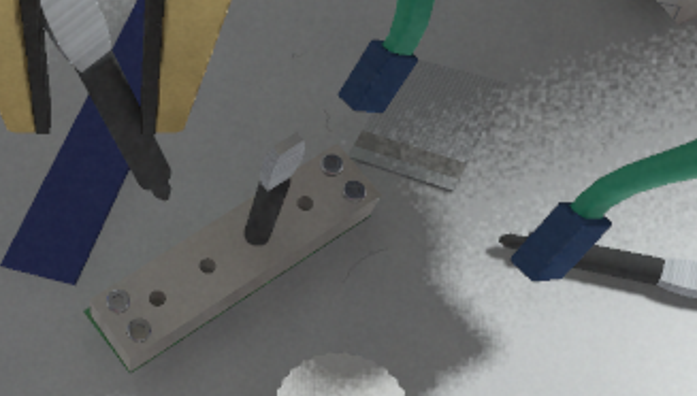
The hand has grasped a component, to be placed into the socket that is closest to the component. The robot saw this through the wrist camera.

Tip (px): [165, 197]
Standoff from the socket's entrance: 48.8 mm
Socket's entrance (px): [157, 298]
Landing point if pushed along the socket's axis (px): [158, 285]
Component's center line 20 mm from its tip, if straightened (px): [170, 144]

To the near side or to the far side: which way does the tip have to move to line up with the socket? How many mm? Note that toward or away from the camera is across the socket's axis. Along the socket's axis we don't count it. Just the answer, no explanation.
3.2 mm to the near side

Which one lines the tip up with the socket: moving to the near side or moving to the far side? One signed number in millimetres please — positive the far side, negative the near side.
-3.2
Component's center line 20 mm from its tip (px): [127, 124]

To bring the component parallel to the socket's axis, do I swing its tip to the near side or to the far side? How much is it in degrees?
14° to the far side

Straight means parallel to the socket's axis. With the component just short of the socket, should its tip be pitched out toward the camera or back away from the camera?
Back away from the camera
